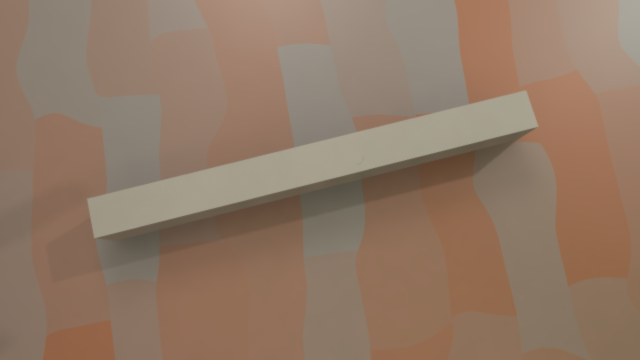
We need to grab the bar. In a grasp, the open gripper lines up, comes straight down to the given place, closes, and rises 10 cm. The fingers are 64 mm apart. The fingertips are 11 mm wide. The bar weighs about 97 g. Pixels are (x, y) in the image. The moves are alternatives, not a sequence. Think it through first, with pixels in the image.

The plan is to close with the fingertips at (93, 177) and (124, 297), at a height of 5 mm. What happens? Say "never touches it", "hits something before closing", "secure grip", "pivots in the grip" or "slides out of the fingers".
Way in: clear.
The fingers overlap it by 20 mm from their tips.
Width at the pads: 18 mm
Once gripped, the pads press on it head-on.
Weight: about 97 g
Center of mass: (316, 167), 109 mm horizontally from the middle of where it's gripped
The pads can hold that.
Answer: secure grip

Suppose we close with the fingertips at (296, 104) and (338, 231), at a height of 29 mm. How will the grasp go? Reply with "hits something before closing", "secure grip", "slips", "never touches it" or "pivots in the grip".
Way in: clear.
Between the pads: nothing. They close 4 mm short of it.
Answer: never touches it

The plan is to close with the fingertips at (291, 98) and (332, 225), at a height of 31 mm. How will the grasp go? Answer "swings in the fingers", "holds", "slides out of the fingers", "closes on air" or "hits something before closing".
Way in: clear.
Between the pads: nothing. They close 5 mm short of it.
Answer: closes on air

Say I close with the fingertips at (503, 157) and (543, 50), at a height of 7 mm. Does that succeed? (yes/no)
Way in: clear.
The fingers overlap it by 19 mm from their tips.
They only catch its edge, so the first finger pushes it aside.
Answer: no

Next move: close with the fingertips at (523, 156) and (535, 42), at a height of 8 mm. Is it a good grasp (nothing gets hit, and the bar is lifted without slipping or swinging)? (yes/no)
Way in: clear.
The fingers overlap it by 18 mm from their tips.
They only catch its edge, so the first finger pushes it aside.
Answer: no
